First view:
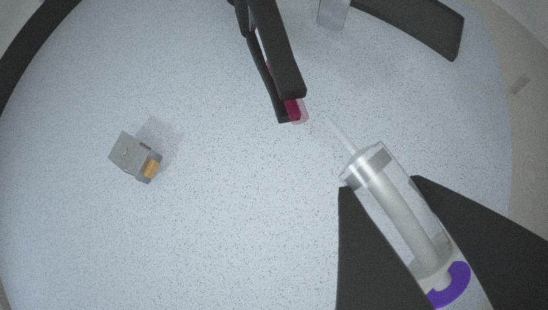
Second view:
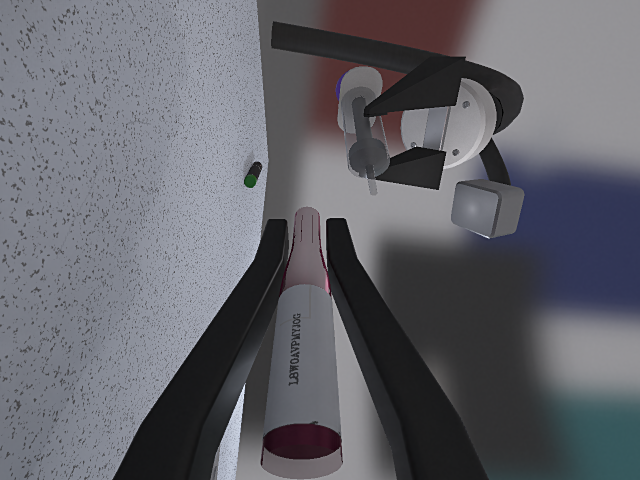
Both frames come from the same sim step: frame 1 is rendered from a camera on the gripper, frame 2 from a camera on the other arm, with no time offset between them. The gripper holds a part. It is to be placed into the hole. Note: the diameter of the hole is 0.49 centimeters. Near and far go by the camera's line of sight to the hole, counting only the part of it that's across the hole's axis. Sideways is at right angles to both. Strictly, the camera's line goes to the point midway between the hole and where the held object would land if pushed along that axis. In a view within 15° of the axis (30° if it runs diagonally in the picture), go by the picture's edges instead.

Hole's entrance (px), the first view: [300, 119]
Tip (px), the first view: [326, 119]
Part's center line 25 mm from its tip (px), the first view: [364, 165]
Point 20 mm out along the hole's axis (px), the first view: [310, 149]
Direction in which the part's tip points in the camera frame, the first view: [-0.56, -0.77, 0.30]
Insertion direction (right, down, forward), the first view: [-0.22, -0.90, 0.37]
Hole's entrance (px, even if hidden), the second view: [307, 217]
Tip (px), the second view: [373, 193]
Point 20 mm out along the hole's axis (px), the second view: [307, 196]
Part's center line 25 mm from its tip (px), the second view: [368, 159]
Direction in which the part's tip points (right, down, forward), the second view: [0.03, 0.83, -0.55]
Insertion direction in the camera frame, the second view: [0.02, 0.58, -0.81]
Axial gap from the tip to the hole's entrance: 21.7 mm
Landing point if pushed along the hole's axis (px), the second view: [381, 215]
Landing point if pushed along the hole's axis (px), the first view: [310, 81]

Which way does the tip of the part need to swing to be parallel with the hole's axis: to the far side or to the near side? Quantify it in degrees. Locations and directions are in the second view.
21 degrees to the near side

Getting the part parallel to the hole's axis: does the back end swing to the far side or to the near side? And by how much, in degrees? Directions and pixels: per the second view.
21 degrees to the far side

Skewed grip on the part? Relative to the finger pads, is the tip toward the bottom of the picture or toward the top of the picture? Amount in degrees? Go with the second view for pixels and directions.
29 degrees down

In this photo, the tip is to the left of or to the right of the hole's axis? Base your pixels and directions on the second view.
Right

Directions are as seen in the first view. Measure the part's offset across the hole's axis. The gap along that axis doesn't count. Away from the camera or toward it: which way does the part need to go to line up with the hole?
away

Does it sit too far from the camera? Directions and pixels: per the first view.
No.
